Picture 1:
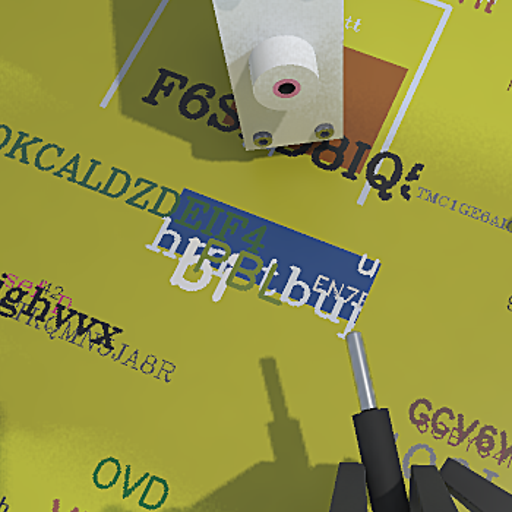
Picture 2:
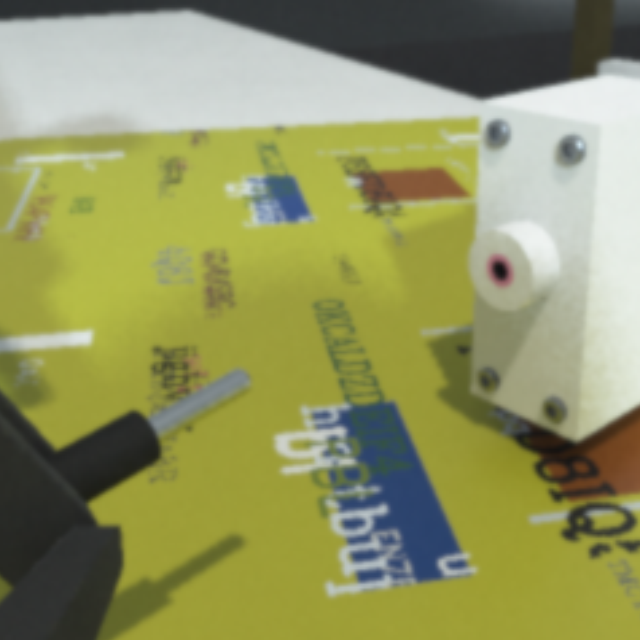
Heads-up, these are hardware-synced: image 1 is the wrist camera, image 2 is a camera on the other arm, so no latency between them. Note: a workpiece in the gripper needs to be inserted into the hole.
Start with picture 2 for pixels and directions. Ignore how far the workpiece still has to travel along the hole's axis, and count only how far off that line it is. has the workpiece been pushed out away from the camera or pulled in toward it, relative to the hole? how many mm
pulled in toward the camera, 6 mm

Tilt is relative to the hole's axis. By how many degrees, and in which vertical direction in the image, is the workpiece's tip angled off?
7° up
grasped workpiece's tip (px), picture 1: [352, 332]
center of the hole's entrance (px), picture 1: [286, 88]
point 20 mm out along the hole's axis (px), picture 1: [297, 159]
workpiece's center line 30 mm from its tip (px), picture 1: [381, 466]
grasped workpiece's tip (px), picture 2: [245, 378]
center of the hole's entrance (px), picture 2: [500, 270]
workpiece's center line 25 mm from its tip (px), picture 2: [100, 460]
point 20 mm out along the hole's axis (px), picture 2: [430, 297]
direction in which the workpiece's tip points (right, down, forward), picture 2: [0.69, -0.35, 0.64]
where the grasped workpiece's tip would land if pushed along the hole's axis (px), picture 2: [523, 269]
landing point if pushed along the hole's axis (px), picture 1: [310, 80]
